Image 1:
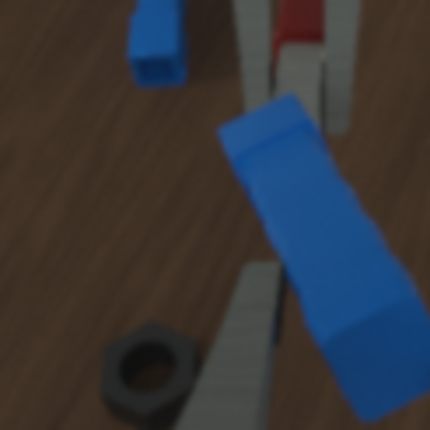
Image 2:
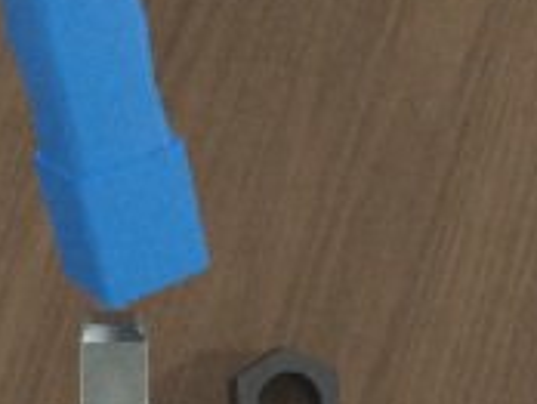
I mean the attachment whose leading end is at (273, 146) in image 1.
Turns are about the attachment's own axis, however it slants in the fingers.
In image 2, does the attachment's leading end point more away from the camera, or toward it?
Away

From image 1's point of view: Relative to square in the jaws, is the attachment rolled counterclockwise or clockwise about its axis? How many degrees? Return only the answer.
25 degrees counterclockwise
